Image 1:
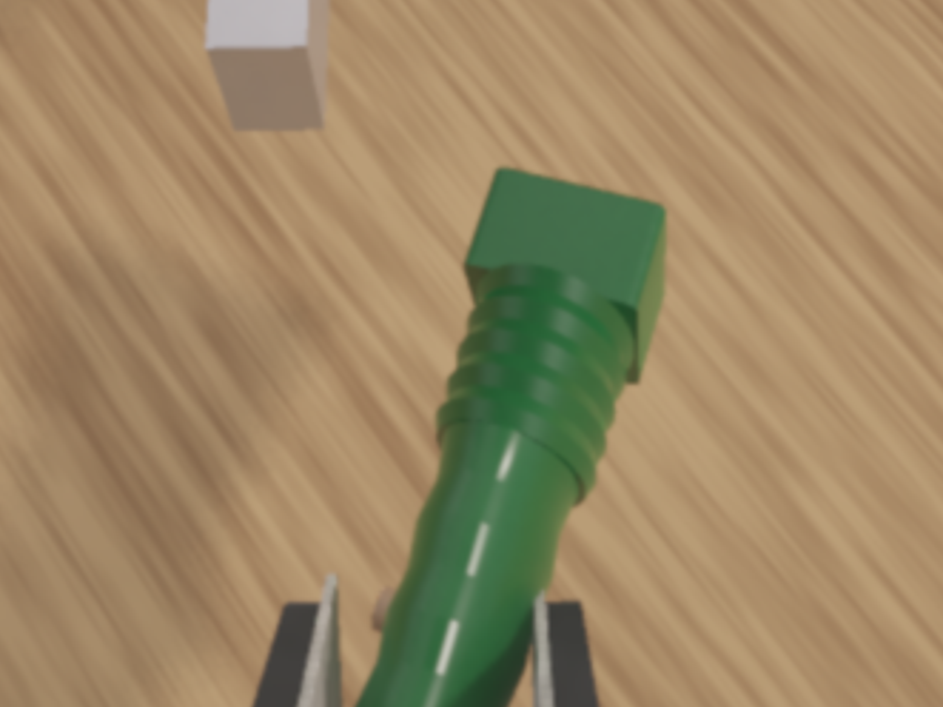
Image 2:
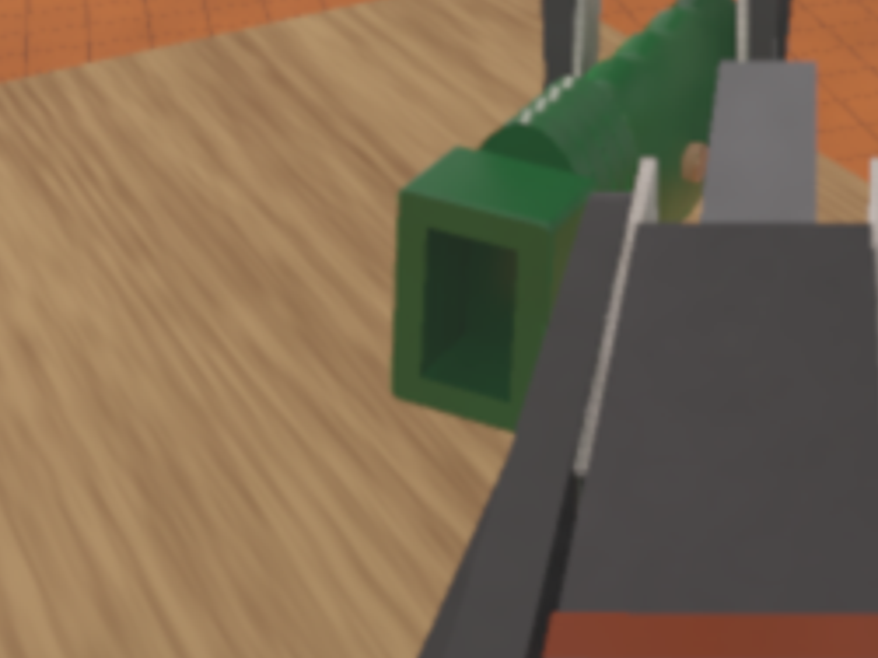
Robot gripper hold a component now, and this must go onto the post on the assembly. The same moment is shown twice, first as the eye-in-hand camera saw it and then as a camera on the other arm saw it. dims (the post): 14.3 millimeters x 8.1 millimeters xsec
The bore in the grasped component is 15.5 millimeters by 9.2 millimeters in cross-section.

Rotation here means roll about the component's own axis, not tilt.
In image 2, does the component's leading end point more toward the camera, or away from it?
Toward

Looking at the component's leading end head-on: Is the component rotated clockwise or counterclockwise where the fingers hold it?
Clockwise

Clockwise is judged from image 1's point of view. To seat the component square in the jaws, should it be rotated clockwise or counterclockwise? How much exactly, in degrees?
Clockwise, 6 deg
